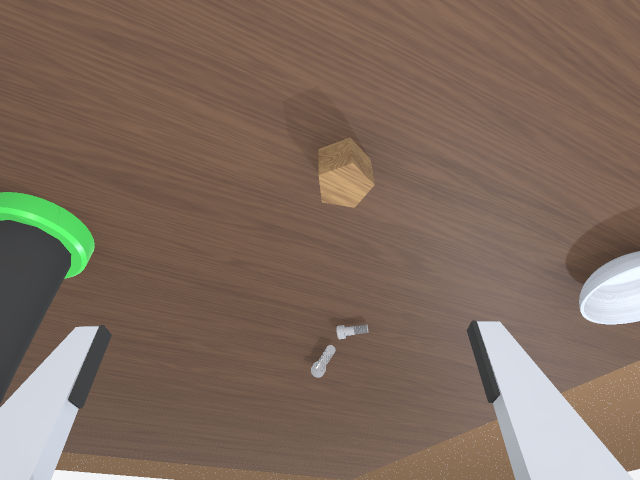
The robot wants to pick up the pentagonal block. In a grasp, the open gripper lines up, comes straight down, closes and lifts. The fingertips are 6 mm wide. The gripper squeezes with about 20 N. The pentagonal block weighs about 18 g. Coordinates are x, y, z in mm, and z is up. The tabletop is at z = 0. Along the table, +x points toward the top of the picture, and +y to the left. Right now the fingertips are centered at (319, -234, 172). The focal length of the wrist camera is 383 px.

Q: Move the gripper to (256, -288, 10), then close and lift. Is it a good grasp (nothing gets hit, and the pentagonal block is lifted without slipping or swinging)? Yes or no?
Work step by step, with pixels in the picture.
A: Open fingertips: (303, 168) and (457, 166)
Their height above the table: 10 mm
Way in: clear.
The fingers overlap it by 20 mm from their tips.
Width at the pads: 36 mm
Once gripped, the pads press on it head-on.
Weight: about 18 g
Center of mass: (343, 173), 2 mm horizontally from the middle of where it's gripped
The pads can hold that.
Answer: Yes
